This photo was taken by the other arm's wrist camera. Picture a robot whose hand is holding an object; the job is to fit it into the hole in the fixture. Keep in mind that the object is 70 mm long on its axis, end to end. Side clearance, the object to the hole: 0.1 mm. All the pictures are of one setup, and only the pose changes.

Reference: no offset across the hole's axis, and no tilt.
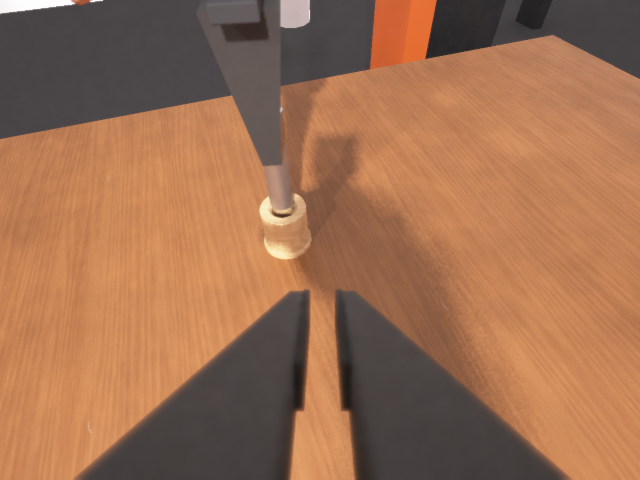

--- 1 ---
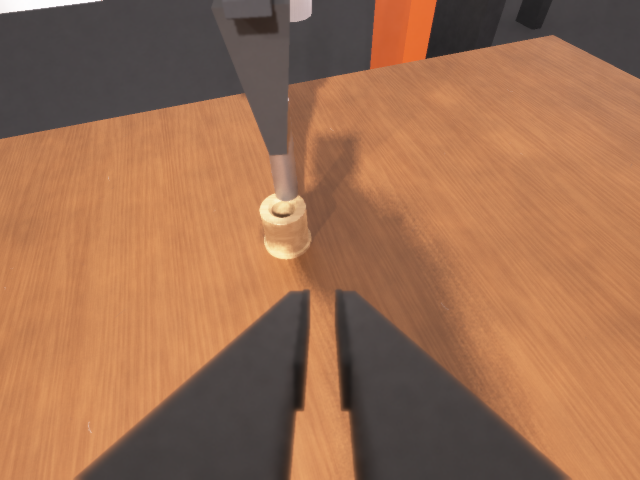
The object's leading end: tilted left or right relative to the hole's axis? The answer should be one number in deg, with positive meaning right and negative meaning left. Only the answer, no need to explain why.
-0.3
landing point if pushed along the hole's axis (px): (287, 197)
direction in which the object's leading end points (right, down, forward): [0.03, 0.67, 0.74]
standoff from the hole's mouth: 1.6 mm

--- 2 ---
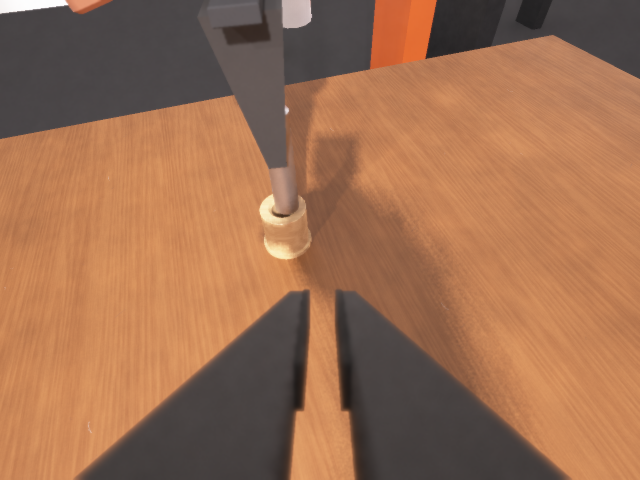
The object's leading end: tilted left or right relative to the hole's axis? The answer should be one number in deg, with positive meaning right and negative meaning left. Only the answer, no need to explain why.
-0.1
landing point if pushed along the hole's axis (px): (287, 211)
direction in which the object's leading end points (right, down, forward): [0.03, 0.67, 0.74]
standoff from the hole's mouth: 3.2 mm

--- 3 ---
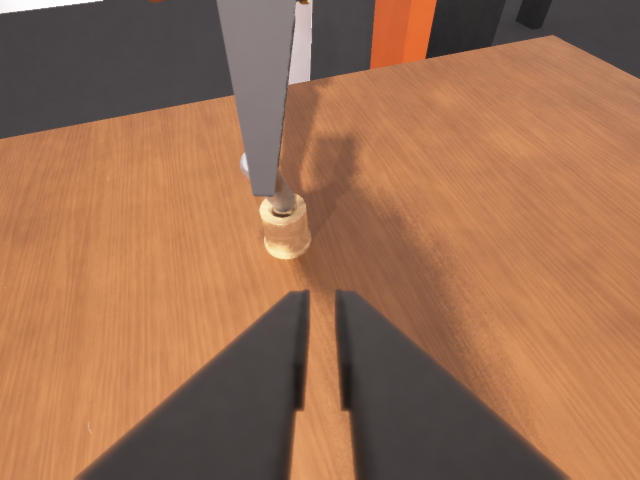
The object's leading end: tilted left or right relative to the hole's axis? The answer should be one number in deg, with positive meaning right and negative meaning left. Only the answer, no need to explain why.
9.0
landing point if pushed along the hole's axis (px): (285, 206)
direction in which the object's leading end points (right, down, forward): [0.09, 0.17, 0.98]
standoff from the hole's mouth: 4.0 mm

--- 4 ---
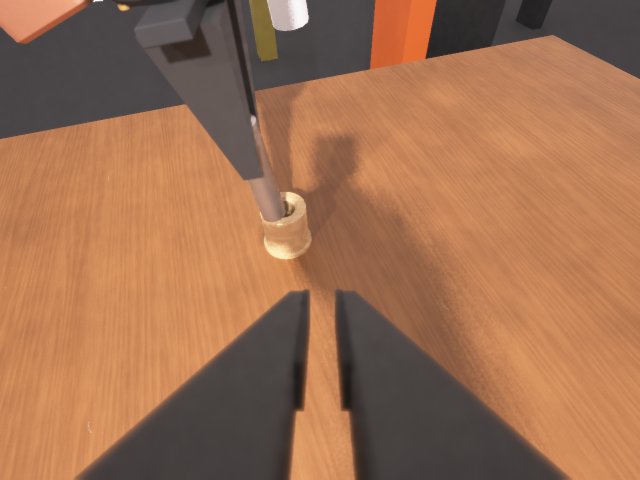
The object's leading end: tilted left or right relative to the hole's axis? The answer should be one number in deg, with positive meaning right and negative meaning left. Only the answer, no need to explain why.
6.7
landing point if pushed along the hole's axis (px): (275, 217)
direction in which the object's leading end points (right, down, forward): [0.14, 0.63, 0.77]
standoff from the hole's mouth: 2.4 mm

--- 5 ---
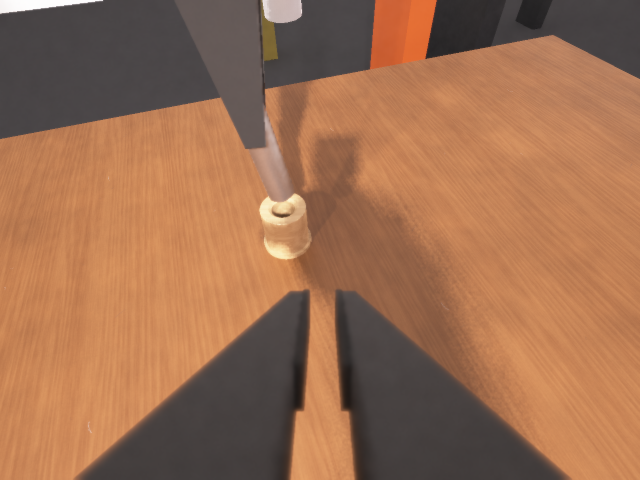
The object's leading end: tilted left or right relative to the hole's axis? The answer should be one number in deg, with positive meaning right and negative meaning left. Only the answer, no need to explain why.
10.3
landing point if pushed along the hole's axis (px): (287, 223)
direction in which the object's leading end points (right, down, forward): [0.21, 0.65, 0.73]
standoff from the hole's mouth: 24.7 mm

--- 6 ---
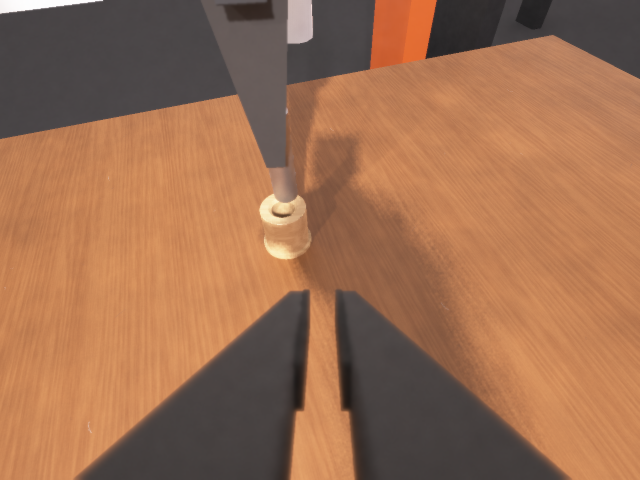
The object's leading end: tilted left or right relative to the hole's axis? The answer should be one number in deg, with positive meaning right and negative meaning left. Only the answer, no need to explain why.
1.1
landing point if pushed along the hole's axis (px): (287, 202)
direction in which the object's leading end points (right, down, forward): [0.02, 0.51, 0.86]
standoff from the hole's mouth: 6.5 mm

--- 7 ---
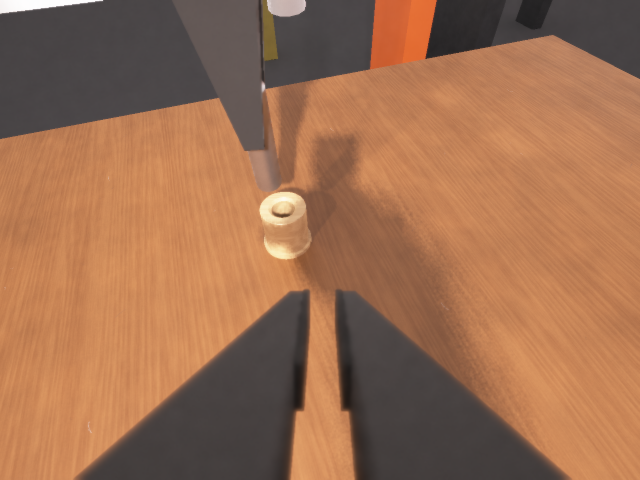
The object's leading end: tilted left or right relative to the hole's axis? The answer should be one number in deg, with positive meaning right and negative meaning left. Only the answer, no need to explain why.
1.3
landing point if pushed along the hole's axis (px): (273, 207)
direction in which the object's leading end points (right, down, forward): [0.02, 0.51, 0.86]
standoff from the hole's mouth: 21.0 mm
